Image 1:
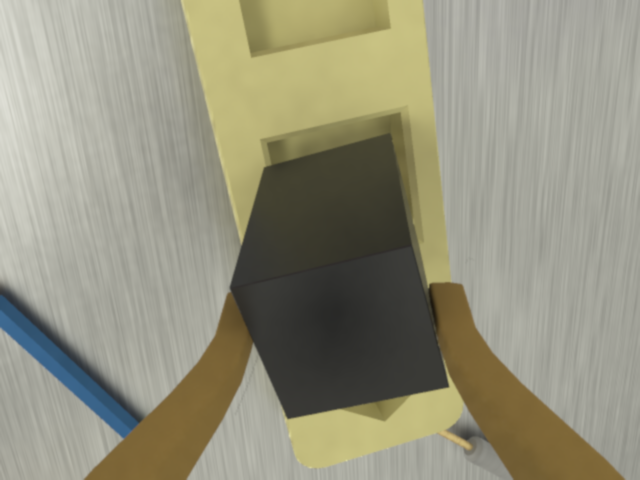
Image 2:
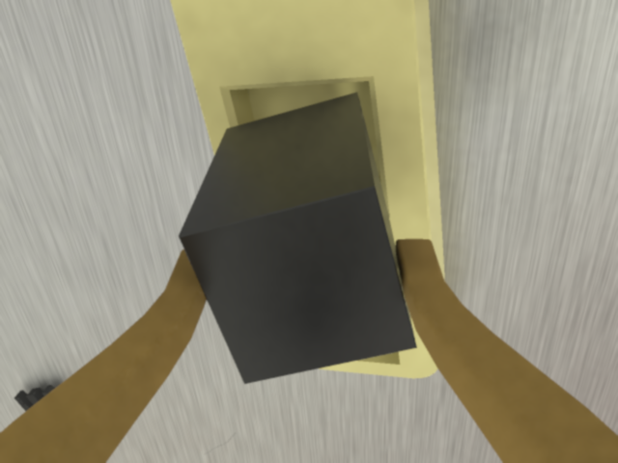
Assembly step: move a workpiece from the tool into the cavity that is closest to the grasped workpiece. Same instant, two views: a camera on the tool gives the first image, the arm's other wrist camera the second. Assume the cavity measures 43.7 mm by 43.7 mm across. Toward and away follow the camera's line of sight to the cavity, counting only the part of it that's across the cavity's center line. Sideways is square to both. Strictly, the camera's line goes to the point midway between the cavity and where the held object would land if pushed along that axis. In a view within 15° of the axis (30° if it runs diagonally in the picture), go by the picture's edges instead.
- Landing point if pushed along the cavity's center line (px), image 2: (319, 155)
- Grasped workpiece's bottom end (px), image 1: (343, 206)
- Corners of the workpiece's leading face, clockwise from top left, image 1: (264, 166), (390, 132), (419, 244), (302, 272)
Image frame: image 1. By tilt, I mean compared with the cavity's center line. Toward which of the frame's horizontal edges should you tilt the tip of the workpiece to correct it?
Toward the bottom edge
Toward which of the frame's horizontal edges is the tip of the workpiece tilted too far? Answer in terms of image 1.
Toward the top edge
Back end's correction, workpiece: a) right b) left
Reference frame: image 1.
a
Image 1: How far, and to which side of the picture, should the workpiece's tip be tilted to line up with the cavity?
15° to the left
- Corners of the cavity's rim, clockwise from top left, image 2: (226, 92), (367, 83), (383, 214), (257, 213)
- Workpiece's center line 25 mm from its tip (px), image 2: (307, 208)
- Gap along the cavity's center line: 10 mm
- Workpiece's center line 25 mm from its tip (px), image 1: (343, 247)
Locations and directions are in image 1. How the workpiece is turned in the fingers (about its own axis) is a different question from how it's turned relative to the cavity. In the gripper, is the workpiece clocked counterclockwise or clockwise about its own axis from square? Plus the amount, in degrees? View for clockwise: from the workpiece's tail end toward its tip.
Counterclockwise, 13°
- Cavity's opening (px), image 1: (347, 194)
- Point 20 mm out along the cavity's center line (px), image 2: (287, 187)
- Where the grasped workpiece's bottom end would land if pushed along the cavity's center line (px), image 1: (335, 197)
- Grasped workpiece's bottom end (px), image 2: (309, 171)
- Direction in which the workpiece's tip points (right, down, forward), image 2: [0.02, -0.47, 0.88]
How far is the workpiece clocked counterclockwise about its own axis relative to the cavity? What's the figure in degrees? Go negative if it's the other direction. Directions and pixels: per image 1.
7
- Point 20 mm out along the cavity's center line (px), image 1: (365, 213)
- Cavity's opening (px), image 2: (307, 155)
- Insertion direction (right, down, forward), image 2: [0.28, -0.57, 0.77]
